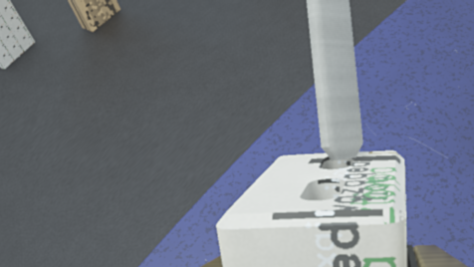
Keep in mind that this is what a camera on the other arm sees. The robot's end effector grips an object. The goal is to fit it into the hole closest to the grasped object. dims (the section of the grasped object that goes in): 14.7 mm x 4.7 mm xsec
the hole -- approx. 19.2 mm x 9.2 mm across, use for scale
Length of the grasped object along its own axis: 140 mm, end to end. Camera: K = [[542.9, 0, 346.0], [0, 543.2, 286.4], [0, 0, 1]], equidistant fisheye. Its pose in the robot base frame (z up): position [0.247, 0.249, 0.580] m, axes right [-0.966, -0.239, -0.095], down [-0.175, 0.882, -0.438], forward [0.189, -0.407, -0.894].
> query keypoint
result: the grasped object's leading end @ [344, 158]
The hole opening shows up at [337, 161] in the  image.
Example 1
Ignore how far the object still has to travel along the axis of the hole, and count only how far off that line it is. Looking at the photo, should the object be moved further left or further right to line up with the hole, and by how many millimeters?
Further left, 2 mm
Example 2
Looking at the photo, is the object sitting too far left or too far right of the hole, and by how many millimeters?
Too far right, 2 mm
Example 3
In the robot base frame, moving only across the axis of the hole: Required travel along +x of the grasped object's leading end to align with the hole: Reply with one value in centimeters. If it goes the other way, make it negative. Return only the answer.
+0.2
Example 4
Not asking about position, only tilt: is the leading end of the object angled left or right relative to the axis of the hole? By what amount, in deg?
1.6° right
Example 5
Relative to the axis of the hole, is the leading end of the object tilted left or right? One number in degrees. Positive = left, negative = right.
-1.6
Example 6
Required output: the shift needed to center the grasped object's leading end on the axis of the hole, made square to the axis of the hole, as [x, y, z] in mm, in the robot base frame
[1.9, 0.4, 0.0]
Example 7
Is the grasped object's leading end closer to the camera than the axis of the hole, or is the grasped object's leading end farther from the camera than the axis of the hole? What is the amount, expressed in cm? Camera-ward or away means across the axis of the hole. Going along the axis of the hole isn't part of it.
0.0 cm
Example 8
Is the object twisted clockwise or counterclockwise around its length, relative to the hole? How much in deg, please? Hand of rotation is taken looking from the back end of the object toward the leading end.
37.0° clockwise
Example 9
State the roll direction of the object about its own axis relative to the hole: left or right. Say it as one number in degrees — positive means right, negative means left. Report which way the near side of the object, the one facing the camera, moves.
-37.0
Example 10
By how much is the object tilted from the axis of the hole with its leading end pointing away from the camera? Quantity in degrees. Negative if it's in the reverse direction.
-9.1
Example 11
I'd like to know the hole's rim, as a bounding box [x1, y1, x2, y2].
[318, 154, 355, 169]
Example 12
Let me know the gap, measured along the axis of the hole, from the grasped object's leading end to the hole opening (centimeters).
0.1
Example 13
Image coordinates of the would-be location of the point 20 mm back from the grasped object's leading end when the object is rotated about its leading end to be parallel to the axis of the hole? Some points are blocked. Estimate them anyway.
[339, 88]
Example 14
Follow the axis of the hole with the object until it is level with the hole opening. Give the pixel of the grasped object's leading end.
[344, 161]
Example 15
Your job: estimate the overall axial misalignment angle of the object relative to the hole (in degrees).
9.2
